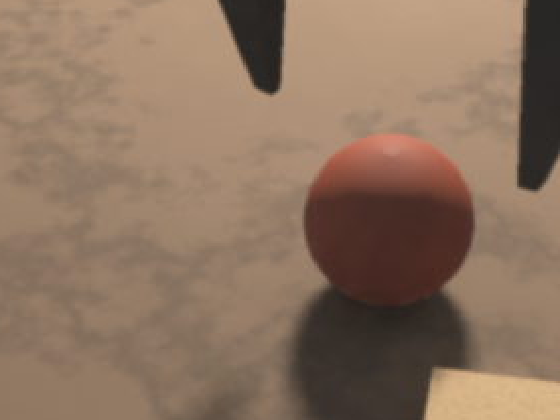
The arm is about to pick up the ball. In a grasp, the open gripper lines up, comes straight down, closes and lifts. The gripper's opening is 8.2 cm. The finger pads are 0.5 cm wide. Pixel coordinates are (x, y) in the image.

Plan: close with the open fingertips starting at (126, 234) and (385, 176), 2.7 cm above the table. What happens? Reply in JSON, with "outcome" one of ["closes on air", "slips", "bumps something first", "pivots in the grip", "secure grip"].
{"outcome": "bumps something first"}
